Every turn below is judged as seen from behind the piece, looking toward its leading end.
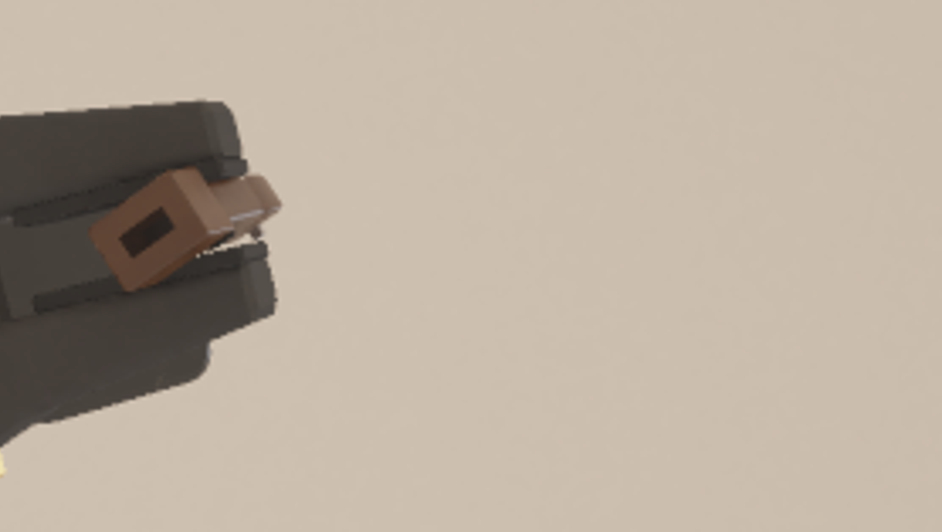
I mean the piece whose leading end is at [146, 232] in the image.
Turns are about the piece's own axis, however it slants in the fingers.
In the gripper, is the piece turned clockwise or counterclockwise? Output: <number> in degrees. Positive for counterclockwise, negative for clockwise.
-21
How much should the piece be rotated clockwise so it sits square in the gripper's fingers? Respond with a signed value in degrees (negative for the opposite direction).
-21
